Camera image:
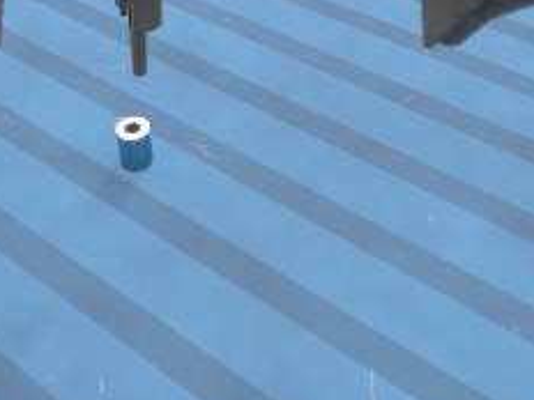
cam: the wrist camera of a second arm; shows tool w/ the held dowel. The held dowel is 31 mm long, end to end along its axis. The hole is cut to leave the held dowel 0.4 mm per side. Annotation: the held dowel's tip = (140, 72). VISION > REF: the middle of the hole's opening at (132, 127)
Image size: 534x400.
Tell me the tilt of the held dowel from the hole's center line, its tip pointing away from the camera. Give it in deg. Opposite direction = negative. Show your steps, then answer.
If it were straight, the held dowel would be seen about 52° from end-on
It's seen about 46° from end-on
Its back end leans 52 - 46 = 6° toward the camera, so its tip points away from the camera
Answer: +6

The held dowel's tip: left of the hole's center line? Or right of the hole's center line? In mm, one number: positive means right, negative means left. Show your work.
Tip at (140, 72), hole at (132, 127)
Gap along the axis ≈ 25.0 mm
Pushed straight in, it lands at (146, 128)
Its miss has a component of 13.4 px right
Scale that way ≈ 2.89 px/mm
Offset = 13.4 / 2.89 = 4.6 mm
Answer: +4.6

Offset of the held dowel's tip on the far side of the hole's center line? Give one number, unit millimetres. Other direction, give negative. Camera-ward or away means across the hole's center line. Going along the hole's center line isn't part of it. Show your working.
Tip at (140, 72), hole at (132, 127)
Gap along the axis ≈ 25.0 mm
Pushed straight in, it lands at (146, 128)
Its miss has a component of 2.4 px toward the camera
Scale that way ≈ 1.94 px/mm
Offset = 2.4 / 1.94 = 1.2 mm
Answer: -1.2

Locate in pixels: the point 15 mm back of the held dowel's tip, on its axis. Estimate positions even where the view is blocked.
(138, 39)

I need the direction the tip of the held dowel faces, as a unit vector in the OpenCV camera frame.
[-0.05, 0.76, 0.65]

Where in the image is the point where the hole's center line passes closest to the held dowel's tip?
(125, 72)

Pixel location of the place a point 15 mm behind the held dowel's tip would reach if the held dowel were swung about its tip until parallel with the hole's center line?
(135, 36)

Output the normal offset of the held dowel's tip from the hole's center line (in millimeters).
4.8 mm
